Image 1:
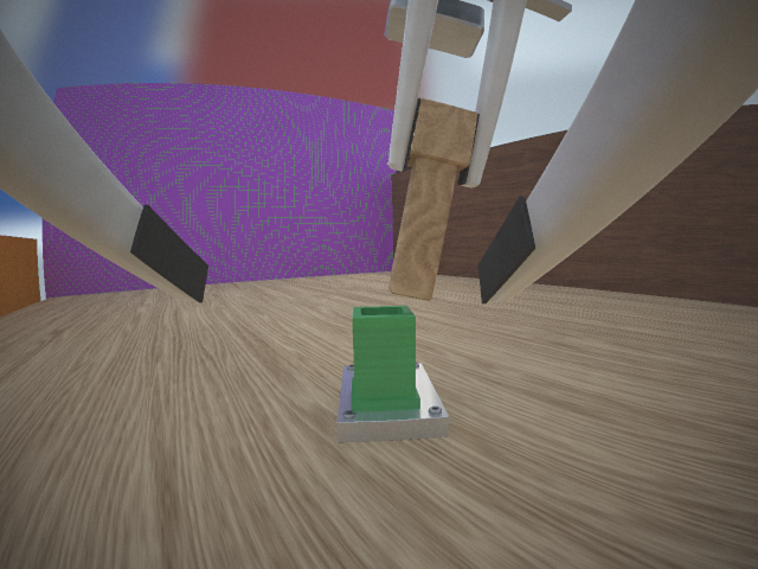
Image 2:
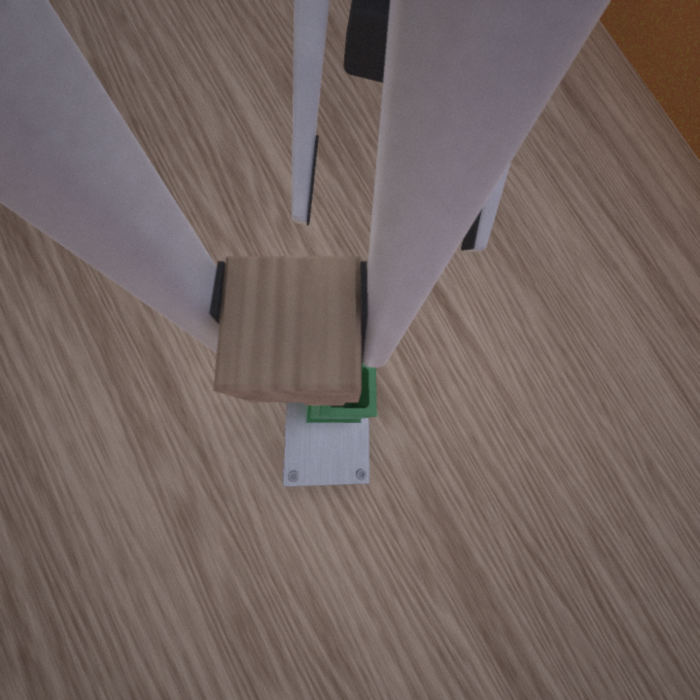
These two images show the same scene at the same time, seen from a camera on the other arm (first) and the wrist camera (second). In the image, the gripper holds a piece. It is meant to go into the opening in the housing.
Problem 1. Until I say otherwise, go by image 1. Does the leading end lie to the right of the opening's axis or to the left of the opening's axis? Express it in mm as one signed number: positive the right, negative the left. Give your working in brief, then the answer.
Leading end at (408, 294), opening at (382, 310)
Gap along the axis ≈ 7.3 mm
Pushed straight in, it lands at (408, 309)
Its miss has a component of 26.8 px to the right
Scale that way ≈ 2.1 px/mm
Offset = 26.8 / 2.1 = 12.8 mm
=> +12.8
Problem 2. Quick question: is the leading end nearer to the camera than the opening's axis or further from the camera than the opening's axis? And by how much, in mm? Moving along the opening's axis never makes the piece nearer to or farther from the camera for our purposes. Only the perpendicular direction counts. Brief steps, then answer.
Image 1: leading end at (408, 294), opening at (382, 310)
Image 2: leading end at (324, 384), opening at (349, 387)
Let g be the gap along the axis, d the offset away from image 1's camera, and s the offset to the right in image 1
s ≈ 12.8 mm
In image 1 it looks 7.3 mm out along the axis: 0.98 g + 0.18 d - 0.01 s = 7.3
In image 2 it looks -6.6 mm across the axis (down is positive): 0.81 d - 0.59 s = -6.6
Solving: g = 7.4 mm, d = 1.2 mm
=> 1.2 mm further
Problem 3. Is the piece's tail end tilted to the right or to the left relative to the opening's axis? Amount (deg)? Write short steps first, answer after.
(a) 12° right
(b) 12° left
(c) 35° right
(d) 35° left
Leading end at (408, 294)
50 mm back along its center line: (429, 191)
If it were straight, that would be at (406, 189)
The difference has a component of 22.8 px to the right
At about 2.11 px/mm, that's 22.8 / 2.11 = 10.8 mm
Its tail end leans asin(10.8 / 50) = 12° that way, so its leading end points to the left
=> a
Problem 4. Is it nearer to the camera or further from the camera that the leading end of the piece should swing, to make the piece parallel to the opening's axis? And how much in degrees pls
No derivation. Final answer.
1° further
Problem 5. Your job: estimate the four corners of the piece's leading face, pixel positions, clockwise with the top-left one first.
(388, 289), (423, 295), (430, 301), (391, 293)
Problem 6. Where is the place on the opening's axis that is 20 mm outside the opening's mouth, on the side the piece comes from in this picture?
(381, 268)
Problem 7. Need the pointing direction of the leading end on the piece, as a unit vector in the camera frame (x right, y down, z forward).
[-0.20, 0.98, 0.09]
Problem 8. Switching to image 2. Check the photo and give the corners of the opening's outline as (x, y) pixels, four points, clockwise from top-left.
(328, 365), (368, 367), (369, 408), (328, 407)
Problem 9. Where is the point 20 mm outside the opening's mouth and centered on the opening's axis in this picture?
(359, 381)
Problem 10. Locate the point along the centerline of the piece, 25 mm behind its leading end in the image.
(319, 375)
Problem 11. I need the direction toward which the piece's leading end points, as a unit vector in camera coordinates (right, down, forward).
[0.00, 0.23, 0.97]
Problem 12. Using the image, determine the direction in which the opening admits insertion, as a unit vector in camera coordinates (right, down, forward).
[-0.22, 0.23, 0.95]
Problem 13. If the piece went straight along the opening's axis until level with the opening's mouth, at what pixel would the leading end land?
(322, 386)
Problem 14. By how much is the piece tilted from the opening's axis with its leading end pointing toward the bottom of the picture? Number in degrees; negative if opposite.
0
